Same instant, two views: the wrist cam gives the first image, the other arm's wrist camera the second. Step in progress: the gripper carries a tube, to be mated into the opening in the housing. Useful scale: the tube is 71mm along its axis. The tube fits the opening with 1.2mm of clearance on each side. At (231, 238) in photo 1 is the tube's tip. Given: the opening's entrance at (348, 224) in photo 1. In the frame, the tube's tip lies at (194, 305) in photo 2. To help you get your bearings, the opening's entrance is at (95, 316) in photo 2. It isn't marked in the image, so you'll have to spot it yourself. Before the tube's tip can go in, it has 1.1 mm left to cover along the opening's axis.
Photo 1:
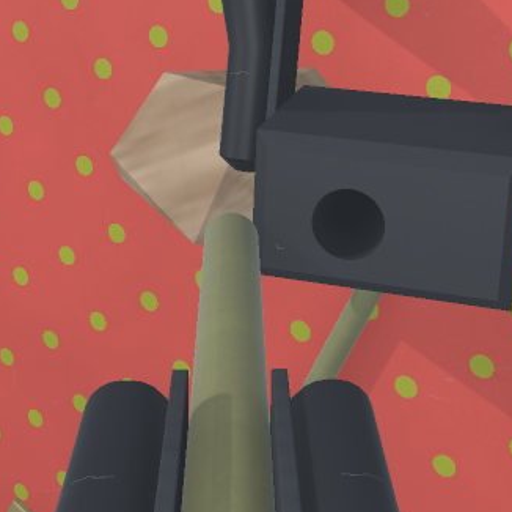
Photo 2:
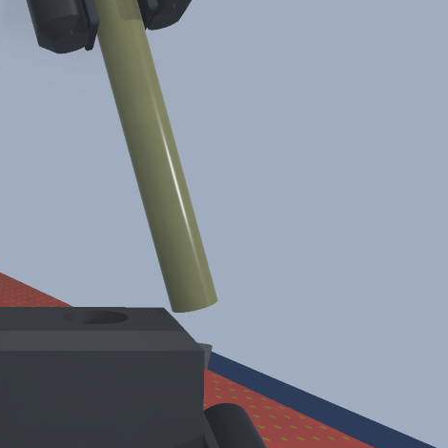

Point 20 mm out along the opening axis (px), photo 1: (318, 287)
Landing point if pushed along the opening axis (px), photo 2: (194, 312)
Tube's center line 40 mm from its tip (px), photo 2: (124, 47)
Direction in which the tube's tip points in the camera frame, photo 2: [0.27, 0.96, 0.03]
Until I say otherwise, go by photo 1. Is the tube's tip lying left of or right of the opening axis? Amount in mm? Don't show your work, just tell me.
Left, 15.3 mm
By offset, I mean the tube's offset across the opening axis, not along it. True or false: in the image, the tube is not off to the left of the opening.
False
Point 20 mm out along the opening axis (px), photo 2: (96, 177)
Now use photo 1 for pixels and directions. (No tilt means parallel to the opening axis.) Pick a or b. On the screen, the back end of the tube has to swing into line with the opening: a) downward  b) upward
b
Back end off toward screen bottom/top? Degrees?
Toward screen bottom, 2°
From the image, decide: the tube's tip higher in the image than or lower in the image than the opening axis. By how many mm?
Lower, 2.8 mm
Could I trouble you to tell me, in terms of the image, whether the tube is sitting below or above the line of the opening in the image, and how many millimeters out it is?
Below, 2.8 mm
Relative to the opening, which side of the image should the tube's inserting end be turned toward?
Right
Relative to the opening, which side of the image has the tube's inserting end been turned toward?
Left
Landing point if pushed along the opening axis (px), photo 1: (233, 235)
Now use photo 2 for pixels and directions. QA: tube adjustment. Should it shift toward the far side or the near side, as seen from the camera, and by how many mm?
Near side, 5.7 mm
